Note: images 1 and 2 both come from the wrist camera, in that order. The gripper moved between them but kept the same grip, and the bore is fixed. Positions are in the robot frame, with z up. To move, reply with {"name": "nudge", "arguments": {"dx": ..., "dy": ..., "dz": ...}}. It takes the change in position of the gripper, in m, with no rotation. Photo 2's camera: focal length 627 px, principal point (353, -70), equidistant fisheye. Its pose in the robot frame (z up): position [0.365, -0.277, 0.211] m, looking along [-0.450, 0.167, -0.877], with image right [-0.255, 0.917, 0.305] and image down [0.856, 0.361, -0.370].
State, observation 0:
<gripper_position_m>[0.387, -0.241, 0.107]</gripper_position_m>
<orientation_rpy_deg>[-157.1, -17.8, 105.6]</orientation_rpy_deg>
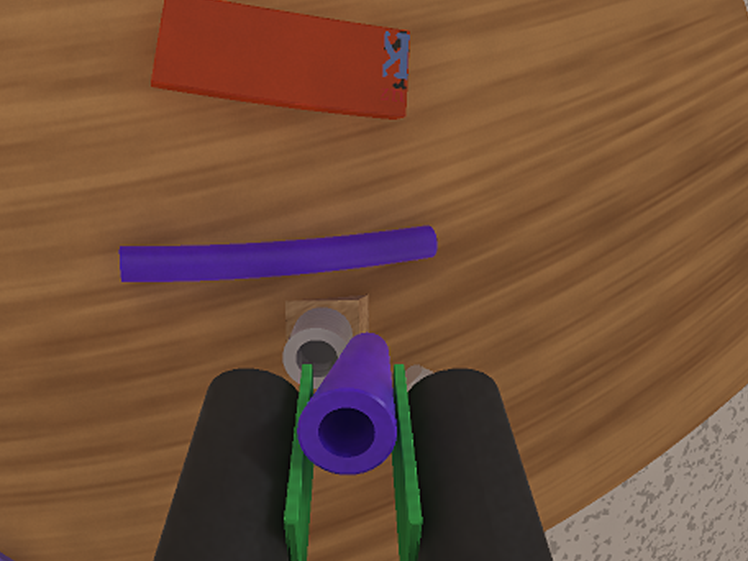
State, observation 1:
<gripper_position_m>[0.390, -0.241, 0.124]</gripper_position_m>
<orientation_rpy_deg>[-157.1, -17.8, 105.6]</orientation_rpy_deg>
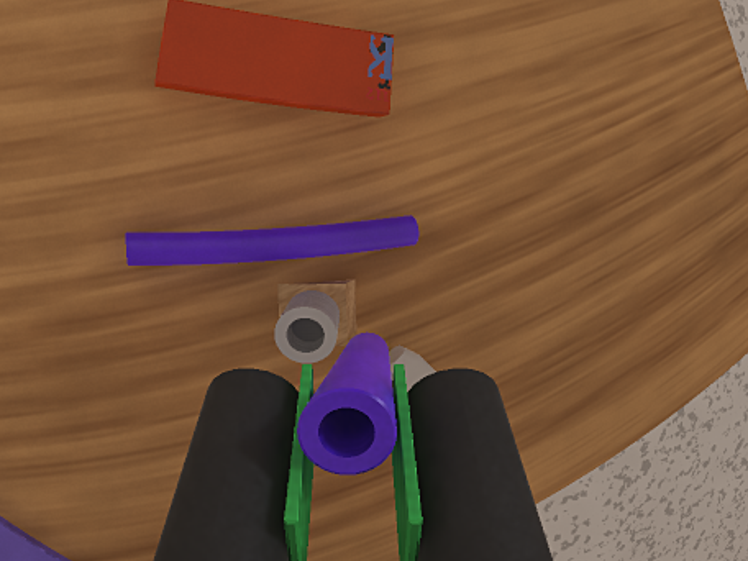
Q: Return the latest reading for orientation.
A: [-157.1, -17.8, 105.6]
